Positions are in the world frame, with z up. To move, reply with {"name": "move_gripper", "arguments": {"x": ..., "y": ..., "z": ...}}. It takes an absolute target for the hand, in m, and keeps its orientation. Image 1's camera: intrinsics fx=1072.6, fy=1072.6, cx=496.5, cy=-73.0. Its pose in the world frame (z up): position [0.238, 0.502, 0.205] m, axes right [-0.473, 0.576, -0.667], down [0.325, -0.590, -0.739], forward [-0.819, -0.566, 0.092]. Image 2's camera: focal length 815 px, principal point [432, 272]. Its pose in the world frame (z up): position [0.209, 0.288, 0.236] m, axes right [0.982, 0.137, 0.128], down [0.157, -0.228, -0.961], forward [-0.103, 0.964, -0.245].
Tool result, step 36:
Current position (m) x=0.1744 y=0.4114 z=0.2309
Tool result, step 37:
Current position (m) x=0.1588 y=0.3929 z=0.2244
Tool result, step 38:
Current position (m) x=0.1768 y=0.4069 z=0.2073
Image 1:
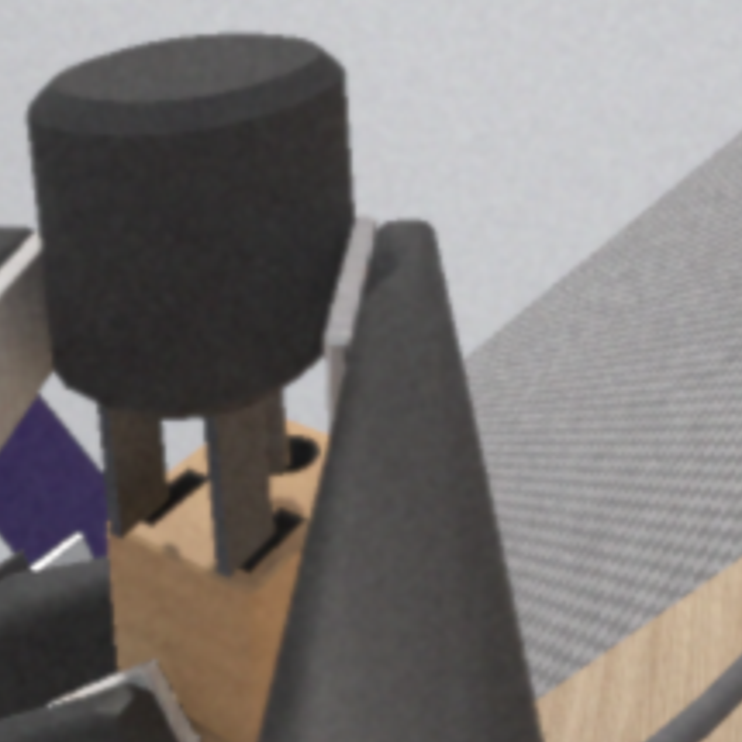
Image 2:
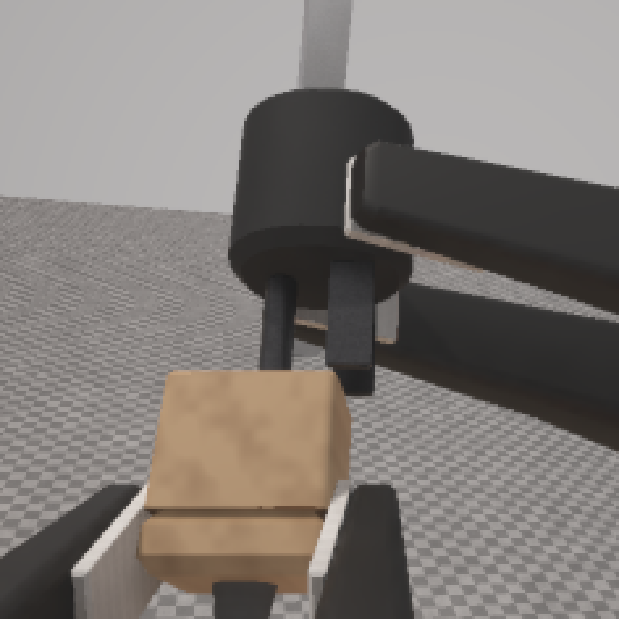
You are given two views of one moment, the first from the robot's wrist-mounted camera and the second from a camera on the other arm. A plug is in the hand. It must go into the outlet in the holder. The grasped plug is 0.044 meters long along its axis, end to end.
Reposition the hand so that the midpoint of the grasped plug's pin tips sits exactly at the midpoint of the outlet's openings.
{"name": "move_gripper", "arguments": {"x": 0.1713, "y": 0.4020, "z": 0.2060}}
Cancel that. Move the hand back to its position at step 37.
{"name": "move_gripper", "arguments": {"x": 0.1588, "y": 0.3929, "z": 0.2244}}
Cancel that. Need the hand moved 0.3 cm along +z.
{"name": "move_gripper", "arguments": {"x": 0.1768, "y": 0.4069, "z": 0.2103}}
